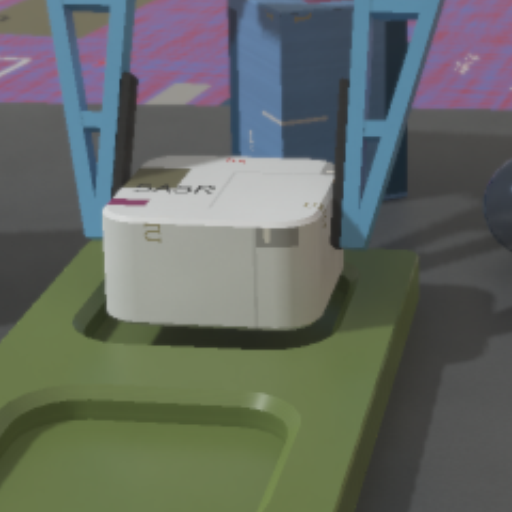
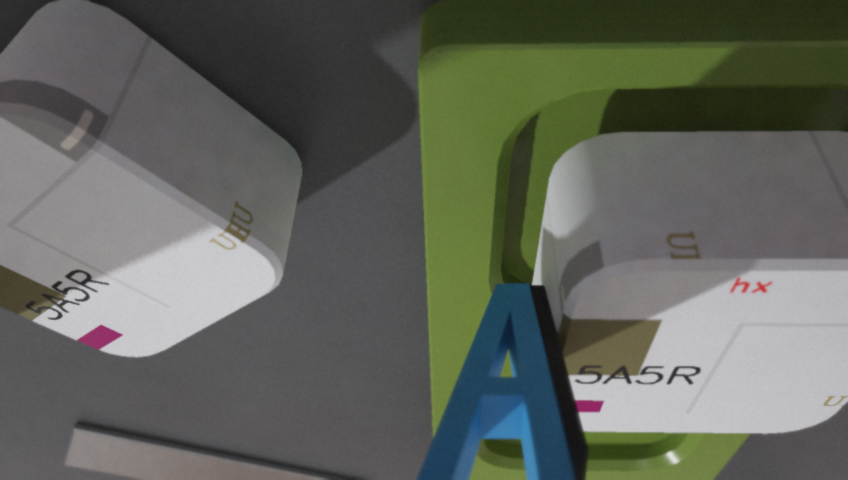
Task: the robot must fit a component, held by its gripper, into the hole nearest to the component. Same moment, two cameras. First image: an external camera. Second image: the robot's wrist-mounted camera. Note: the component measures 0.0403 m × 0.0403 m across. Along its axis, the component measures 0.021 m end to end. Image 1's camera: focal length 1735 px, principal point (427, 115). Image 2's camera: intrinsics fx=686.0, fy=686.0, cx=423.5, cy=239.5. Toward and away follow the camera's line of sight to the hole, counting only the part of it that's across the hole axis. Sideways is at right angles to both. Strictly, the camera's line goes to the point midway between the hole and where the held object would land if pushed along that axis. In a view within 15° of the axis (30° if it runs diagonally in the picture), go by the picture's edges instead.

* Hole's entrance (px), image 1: (221, 296)
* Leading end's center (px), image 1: (229, 289)
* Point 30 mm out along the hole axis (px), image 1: (217, 146)
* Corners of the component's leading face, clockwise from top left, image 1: (156, 251), (344, 258), (311, 332), (102, 323)
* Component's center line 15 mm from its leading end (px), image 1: (227, 215)
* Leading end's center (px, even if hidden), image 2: (682, 235)
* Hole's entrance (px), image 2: (668, 227)
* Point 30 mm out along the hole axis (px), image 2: (722, 426)
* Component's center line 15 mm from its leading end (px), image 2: (708, 326)
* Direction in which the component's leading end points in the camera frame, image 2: [0.02, -0.77, 0.63]
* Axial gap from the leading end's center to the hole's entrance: 1.5 mm
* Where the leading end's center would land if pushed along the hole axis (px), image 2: (680, 227)
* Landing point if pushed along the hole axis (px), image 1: (229, 296)
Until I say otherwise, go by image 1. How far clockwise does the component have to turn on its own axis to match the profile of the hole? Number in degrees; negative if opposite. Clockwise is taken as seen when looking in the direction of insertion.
0
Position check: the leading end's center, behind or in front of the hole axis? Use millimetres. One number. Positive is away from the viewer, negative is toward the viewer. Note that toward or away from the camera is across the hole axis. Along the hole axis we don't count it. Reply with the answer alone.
-0.5
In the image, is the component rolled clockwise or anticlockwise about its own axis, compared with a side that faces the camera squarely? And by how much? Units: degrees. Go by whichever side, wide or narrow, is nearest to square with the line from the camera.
13° clockwise
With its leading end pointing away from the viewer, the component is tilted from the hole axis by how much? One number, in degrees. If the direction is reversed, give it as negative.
0
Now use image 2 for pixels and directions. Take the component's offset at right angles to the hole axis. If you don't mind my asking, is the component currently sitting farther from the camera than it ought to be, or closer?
farther
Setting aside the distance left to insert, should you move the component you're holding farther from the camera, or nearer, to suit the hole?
Nearer
